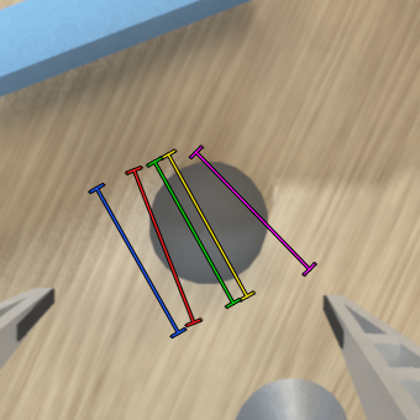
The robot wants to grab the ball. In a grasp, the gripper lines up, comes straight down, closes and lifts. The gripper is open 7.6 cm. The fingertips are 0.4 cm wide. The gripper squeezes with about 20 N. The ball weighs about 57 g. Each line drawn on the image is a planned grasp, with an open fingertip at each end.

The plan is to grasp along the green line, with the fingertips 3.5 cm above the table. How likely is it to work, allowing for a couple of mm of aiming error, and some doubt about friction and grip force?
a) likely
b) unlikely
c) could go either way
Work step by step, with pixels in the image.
Open fingertips: (154, 161) and (233, 303)
Way in: clear.
The fingers overlap it by 2.1 cm from their tips.
Width at the pads: 5.2 cm
Once gripped, the pads press on it about 15° from head-on.
Weight: about 57 g
Center of mass: (209, 220), 0.8 cm horizontally from the middle of where it's gripped
The pads can hold that.
Answer: a
